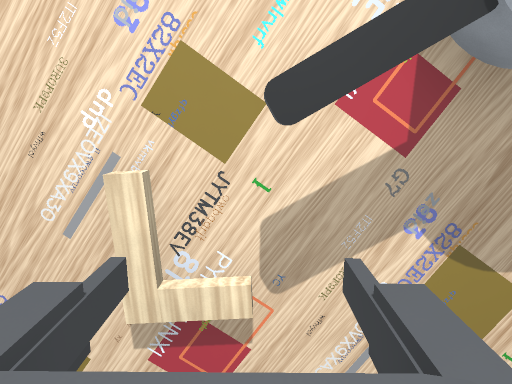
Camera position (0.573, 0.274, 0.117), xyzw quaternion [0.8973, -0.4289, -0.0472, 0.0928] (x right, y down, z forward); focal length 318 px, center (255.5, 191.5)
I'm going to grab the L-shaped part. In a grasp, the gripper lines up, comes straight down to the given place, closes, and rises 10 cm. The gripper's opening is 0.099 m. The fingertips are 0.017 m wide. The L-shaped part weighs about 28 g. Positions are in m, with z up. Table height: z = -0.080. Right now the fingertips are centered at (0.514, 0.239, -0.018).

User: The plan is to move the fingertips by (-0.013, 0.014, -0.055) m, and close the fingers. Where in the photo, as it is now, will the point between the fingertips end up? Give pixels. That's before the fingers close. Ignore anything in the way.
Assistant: (211, 235)

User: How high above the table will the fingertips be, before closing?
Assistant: 0.007 m

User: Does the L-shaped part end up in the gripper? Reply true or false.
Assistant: false
